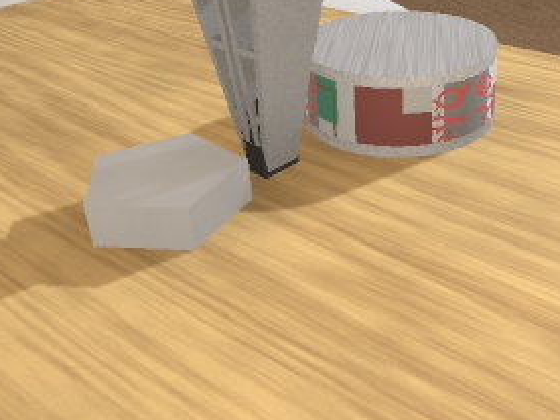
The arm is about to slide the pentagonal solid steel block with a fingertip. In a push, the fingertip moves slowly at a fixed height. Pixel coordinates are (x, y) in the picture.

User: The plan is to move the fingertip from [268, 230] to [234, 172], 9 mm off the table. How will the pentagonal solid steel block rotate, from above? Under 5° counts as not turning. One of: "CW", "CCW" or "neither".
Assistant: CCW

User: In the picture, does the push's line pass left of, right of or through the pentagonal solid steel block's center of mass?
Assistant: Right of it
